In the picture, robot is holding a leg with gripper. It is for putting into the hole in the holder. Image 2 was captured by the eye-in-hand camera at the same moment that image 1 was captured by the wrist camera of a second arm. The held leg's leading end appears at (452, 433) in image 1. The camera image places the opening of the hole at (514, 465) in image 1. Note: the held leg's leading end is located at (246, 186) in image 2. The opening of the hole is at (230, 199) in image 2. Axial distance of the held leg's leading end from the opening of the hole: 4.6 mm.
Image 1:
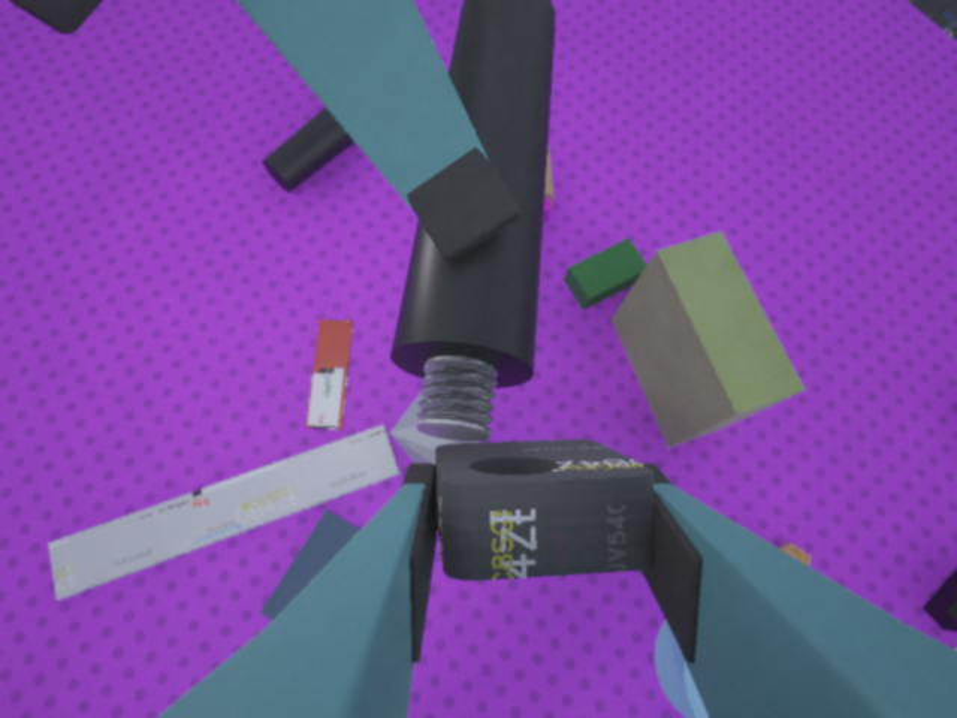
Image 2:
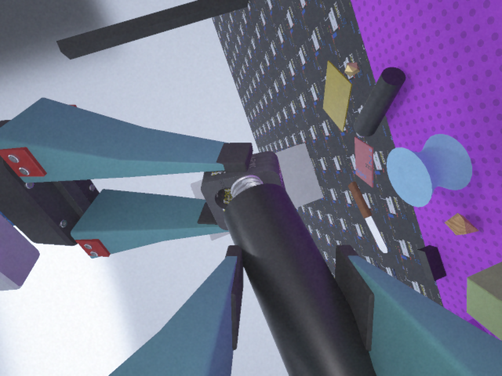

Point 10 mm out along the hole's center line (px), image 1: (513, 411)
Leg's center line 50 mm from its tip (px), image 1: (481, 220)
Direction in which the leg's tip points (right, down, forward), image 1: [-0.12, 0.94, -0.32]
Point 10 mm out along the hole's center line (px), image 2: (229, 213)
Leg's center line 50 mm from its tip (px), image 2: (290, 279)
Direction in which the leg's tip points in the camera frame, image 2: [-0.34, -0.69, 0.64]
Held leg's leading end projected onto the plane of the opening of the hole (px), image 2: (246, 180)
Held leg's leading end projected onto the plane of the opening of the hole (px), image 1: (453, 456)

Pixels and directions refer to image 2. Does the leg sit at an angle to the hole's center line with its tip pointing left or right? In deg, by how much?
Left, 21.2°

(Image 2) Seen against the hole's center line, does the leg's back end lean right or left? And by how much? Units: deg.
Right, 21.2°

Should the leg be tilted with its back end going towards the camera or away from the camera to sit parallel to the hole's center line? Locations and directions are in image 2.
Towards

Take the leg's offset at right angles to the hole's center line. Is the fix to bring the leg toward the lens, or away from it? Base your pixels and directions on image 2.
Away from the lens, 13.6 mm.

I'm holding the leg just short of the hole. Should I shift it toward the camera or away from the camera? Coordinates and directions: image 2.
I should shift it away from the camera.
